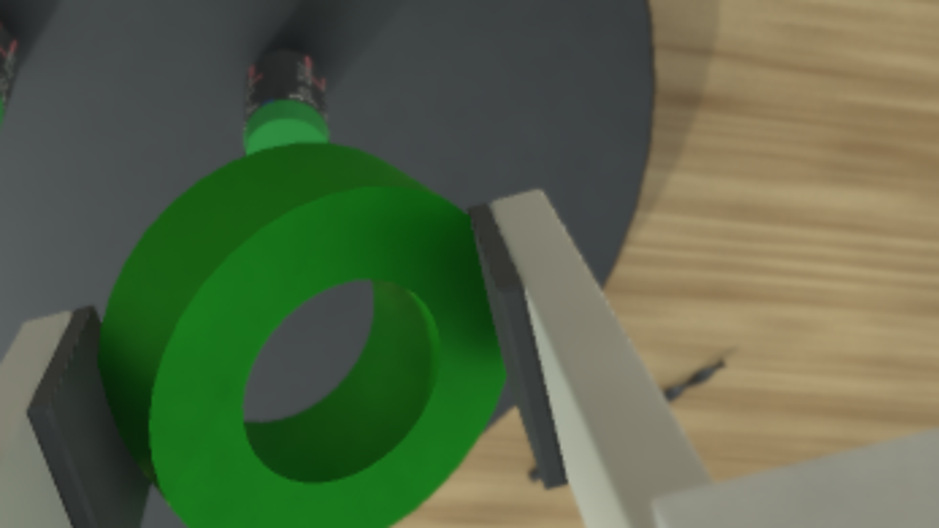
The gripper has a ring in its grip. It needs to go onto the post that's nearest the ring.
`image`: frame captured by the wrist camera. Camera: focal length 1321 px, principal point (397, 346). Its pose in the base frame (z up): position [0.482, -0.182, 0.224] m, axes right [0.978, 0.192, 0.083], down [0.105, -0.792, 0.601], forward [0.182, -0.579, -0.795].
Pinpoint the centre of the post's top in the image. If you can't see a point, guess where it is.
(287, 158)
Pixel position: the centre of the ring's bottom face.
(283, 328)
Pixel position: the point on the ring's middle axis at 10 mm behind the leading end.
(324, 365)
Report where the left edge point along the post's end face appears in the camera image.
(243, 158)
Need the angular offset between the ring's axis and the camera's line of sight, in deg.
39 deg
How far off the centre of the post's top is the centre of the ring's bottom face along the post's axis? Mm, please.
51.6 mm
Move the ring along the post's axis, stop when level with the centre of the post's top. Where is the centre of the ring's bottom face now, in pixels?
(278, 123)
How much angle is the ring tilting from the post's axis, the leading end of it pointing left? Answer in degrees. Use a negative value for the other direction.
27
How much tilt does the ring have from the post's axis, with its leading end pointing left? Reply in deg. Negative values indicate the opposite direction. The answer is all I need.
27
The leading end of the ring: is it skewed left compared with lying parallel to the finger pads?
yes
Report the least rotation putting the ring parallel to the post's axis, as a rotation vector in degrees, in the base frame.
[11, -25, 0]
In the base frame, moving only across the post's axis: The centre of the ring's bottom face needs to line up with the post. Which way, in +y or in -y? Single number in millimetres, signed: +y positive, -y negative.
-5.6
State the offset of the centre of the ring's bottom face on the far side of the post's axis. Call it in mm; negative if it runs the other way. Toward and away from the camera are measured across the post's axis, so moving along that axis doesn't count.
-5.9
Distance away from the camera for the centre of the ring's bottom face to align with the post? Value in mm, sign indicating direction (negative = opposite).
5.9
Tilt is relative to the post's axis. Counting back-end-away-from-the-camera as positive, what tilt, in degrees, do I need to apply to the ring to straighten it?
7 degrees
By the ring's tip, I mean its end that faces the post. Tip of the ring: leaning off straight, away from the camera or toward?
Away
